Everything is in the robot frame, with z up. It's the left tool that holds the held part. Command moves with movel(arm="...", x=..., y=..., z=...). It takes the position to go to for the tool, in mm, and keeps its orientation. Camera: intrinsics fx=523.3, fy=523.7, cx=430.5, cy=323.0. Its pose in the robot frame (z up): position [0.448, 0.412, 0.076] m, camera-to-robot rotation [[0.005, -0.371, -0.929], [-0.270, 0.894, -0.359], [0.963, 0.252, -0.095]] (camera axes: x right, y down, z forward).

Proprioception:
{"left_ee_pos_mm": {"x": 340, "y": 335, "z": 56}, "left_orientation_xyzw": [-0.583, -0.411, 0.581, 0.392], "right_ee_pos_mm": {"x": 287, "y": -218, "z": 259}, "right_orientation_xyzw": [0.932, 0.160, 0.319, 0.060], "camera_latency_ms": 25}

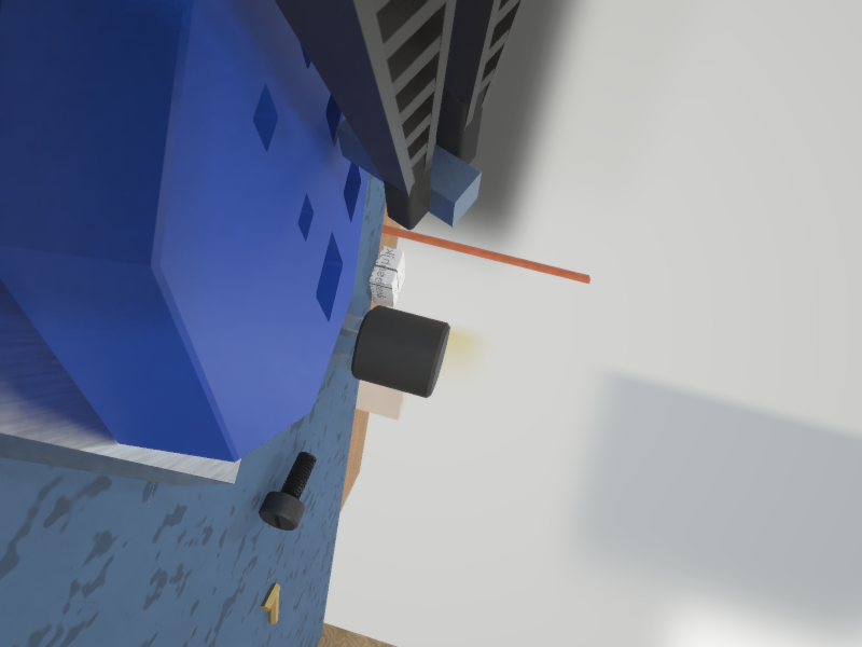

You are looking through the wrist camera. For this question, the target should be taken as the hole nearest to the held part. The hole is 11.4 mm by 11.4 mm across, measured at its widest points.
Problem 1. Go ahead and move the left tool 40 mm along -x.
movel(arm="left", x=300, y=335, z=56)

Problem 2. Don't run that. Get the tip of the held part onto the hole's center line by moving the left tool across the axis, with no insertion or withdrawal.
movel(arm="left", x=346, y=335, z=56)
